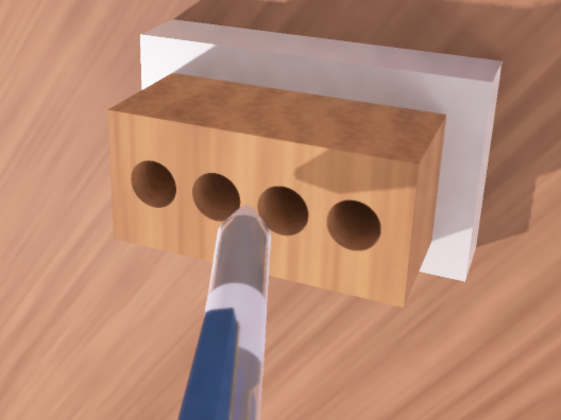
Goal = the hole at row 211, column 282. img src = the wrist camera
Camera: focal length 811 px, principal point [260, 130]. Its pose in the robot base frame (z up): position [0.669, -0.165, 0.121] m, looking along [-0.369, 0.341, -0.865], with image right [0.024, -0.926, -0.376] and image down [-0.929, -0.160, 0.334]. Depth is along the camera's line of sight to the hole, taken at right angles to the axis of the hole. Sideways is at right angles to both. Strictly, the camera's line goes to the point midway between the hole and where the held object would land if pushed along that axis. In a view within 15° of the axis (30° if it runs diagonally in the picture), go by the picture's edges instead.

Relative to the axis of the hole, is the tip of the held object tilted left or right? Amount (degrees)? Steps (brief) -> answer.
Tip at [247, 209]
30 mm back along its center line: [236, 303]
If it were straight, that would be at [182, 278]
The difference has a component of 57.5 px right
At about 5.52 px/mm, that's 57.5 / 5.52 = 10.4 mm
Its back end leans asin(10.4 / 30) = 20° that way, so its tip points left
Answer: left, 20°

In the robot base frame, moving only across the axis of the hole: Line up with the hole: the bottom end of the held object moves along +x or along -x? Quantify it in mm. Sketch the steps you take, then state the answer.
Move right ≈ 6.1 mm, along [-0.57, -0.82, 0.00]
Move farther from the camera ≈ 1.6 mm, along [-0.82, 0.57, 0.00]
x: 6.1 × -0.57 + 1.6 × -0.82 = -4.8 mm
Answer: -x, 4.8 mm

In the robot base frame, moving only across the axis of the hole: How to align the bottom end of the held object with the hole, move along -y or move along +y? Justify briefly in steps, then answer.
Move right ≈ 6.1 mm, along [-0.57, -0.82, 0.00]
Move farther from the camera ≈ 1.6 mm, along [-0.82, 0.57, 0.00]
y: 6.1 × -0.82 + 1.6 × 0.57 = -4.1 mm
Answer: -y

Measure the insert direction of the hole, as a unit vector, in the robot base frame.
[0.00, 0.00, -1.00]

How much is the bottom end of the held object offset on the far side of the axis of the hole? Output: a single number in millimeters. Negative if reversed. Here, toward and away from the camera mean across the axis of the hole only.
-1.6

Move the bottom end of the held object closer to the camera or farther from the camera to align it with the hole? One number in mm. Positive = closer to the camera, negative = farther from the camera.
-1.6

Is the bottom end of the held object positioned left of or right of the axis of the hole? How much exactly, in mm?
left, 6.1 mm

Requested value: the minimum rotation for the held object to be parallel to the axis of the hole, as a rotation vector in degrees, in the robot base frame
[-19, 8, 0]

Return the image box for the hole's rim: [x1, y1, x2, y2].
[257, 186, 308, 235]

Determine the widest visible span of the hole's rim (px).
55 px

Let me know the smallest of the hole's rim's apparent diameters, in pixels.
45 px

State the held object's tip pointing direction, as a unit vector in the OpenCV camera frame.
[0.05, -0.49, 0.87]

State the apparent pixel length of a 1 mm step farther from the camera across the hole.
3.7

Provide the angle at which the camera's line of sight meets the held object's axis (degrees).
35°

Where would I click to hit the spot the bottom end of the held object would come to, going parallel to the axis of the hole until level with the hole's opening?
[266, 188]
